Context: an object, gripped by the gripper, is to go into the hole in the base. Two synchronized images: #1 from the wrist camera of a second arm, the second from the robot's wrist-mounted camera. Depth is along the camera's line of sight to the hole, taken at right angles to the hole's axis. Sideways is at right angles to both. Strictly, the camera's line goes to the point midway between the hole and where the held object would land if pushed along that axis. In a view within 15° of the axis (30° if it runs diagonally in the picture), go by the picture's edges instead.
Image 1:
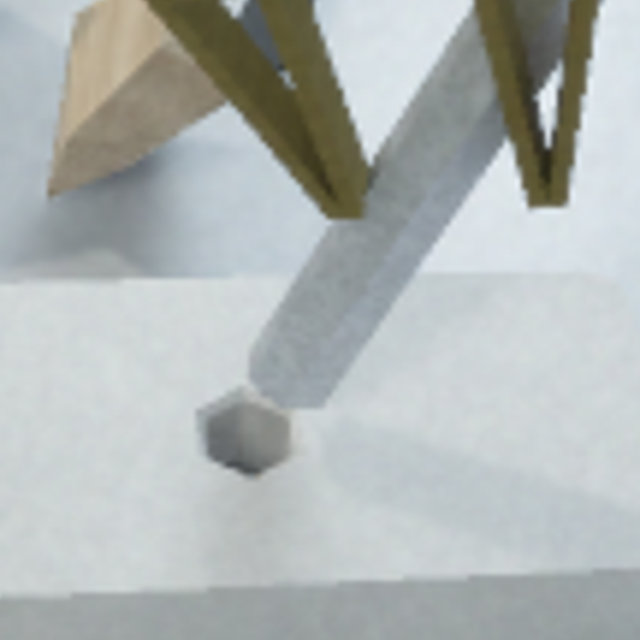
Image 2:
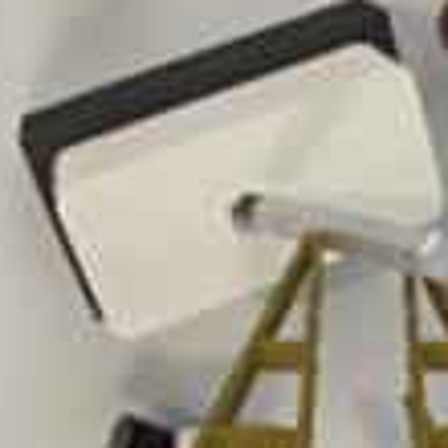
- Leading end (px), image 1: (283, 382)
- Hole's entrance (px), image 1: (249, 432)
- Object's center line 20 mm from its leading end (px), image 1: (388, 225)
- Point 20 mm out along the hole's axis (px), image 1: (270, 286)
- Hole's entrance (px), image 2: (251, 214)
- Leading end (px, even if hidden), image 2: (269, 214)
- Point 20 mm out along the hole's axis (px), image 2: (275, 255)
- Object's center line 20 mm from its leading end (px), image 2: (328, 229)
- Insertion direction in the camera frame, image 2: [-0.33, -0.24, 0.91]
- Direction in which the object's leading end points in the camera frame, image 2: [-0.61, -0.02, 0.79]
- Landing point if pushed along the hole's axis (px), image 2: (262, 203)
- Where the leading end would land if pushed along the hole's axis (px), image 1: (277, 420)

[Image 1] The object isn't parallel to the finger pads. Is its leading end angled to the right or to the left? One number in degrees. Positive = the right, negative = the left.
-38

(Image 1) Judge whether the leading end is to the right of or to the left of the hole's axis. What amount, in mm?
2 mm right

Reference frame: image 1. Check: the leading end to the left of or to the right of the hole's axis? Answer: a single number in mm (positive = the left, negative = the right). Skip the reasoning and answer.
-2

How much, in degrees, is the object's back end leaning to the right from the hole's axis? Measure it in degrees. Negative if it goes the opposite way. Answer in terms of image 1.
20

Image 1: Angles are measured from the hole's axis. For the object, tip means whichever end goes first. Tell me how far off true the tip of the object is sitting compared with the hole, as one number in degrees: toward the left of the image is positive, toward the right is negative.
20°

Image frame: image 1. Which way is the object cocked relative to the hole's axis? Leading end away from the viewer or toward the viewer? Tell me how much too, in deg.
10° toward

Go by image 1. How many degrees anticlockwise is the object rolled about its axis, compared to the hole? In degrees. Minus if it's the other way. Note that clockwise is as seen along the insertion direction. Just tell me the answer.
-14

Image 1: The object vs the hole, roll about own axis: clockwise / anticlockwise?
Clockwise

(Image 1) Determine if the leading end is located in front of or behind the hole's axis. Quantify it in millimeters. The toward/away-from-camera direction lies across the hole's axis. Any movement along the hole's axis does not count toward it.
2 mm behind

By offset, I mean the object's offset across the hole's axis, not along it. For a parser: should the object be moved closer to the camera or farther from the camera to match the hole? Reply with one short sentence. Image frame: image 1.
It should be moved closer to the camera.
